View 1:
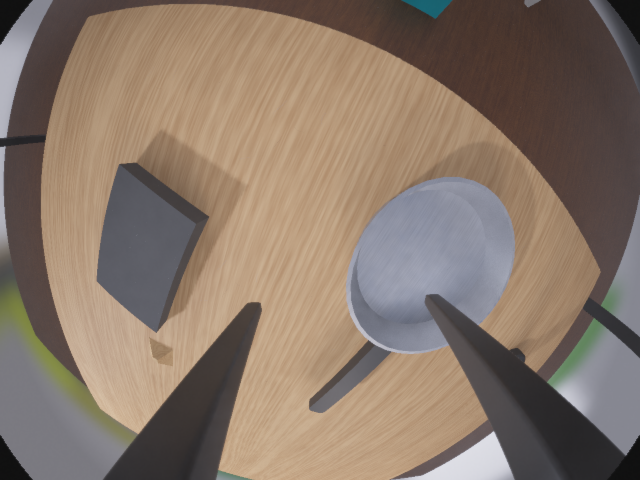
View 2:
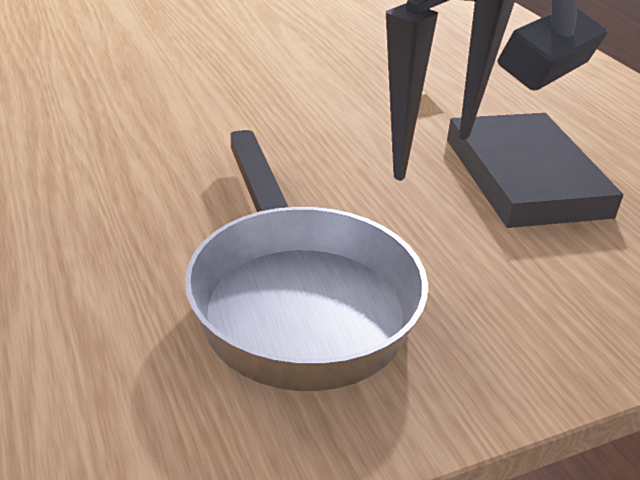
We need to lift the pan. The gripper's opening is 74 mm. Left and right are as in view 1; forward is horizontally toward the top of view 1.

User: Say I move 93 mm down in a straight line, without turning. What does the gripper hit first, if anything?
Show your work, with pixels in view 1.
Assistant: Path of the gripper's tip: [346, 305] to [333, 238]
Height above the table: 107 mm to 14 mm
Nothing is in the way.
Answer: Nothing
